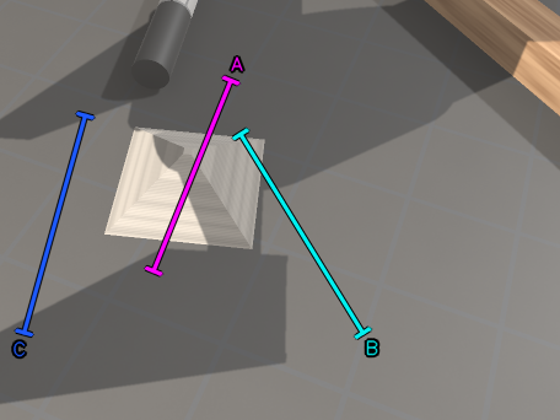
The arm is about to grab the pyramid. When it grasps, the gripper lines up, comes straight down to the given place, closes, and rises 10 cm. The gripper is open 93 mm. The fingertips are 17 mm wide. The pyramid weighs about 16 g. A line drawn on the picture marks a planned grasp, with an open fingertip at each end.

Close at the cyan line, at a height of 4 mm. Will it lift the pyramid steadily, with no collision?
No
